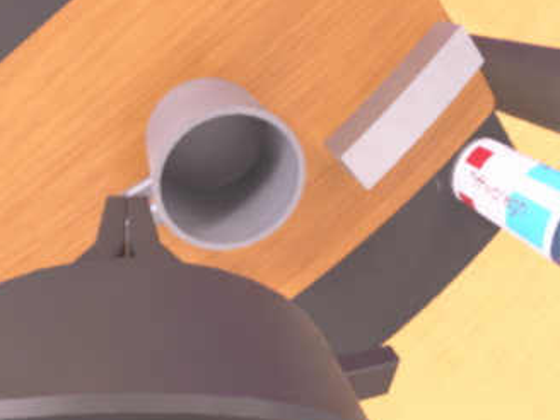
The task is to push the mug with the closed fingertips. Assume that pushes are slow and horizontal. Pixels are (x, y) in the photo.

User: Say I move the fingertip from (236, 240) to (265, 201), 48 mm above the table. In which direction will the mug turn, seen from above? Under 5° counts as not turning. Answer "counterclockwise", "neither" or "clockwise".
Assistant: counterclockwise
